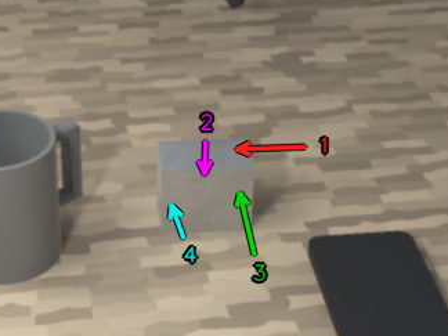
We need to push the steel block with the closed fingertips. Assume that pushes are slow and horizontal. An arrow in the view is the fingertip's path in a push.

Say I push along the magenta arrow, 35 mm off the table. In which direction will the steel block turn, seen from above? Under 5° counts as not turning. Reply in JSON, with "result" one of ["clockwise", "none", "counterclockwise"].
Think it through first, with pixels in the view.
The push goes from [205, 141] to [204, 173].
In the view, it goes mostly down.
The center of mass is at [204, 185]. Projected to the push's height, it's at [204, 178].
The push's line passes through the center of mass.
Pushing down, through the center of mass, slides it with almost no turn.
Answer: {"result": "none"}
